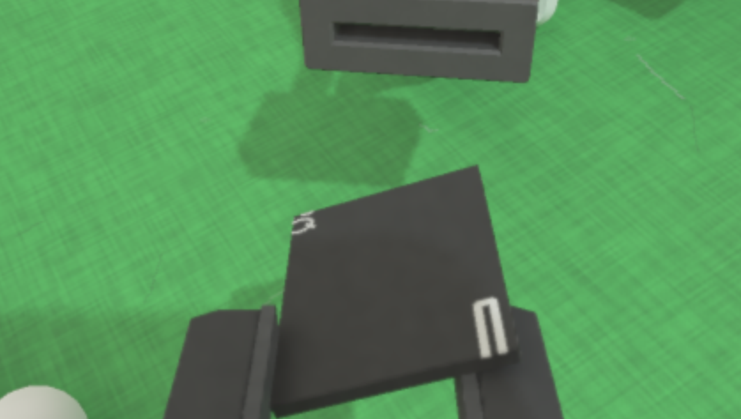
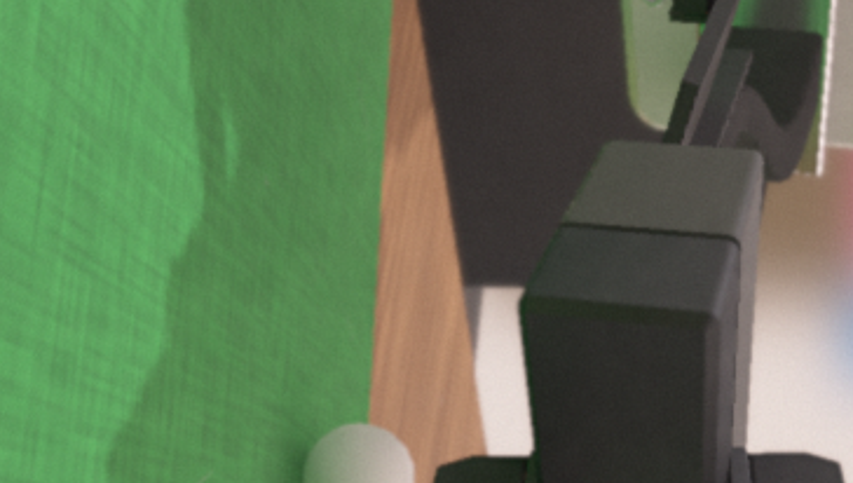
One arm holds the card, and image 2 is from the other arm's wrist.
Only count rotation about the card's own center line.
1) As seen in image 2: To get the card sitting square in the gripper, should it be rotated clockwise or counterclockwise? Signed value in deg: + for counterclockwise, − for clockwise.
+17
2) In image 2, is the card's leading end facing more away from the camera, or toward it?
Toward
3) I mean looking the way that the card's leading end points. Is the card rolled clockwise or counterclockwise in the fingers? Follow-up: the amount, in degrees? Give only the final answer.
17° counterclockwise
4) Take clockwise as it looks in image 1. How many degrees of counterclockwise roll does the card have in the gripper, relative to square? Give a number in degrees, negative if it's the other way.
+17
